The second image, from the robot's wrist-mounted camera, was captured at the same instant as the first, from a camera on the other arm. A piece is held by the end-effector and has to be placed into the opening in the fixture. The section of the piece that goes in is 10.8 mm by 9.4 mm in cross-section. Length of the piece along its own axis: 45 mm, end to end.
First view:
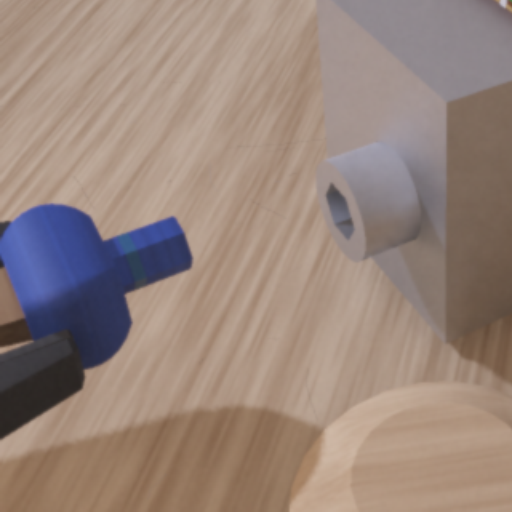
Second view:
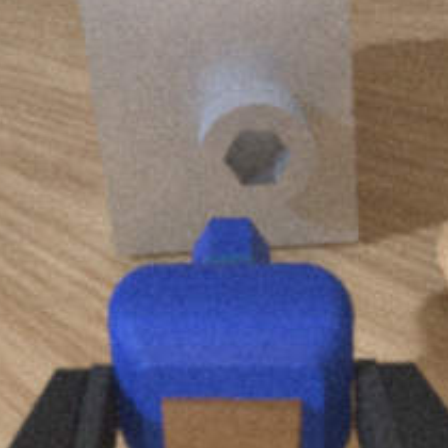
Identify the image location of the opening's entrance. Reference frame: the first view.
(339, 211)
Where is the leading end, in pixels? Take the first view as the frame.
(183, 242)
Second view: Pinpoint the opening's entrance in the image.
(257, 158)
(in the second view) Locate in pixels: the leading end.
(231, 244)
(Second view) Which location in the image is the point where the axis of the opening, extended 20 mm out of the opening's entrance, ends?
(265, 216)
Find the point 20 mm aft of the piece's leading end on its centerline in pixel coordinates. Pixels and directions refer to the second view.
(231, 350)
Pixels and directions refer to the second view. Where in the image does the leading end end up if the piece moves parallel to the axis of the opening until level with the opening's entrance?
(227, 150)
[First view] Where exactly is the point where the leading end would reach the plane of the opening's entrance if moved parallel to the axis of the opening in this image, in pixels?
(327, 190)
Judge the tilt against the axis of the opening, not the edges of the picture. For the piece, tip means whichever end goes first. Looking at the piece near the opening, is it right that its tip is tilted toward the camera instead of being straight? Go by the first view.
Yes
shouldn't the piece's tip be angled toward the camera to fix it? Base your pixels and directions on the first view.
no
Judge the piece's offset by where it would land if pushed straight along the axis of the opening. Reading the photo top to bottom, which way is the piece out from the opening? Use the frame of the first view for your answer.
Toward the top
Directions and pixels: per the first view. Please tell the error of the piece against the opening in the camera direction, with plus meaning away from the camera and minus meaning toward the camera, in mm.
+2.8 mm
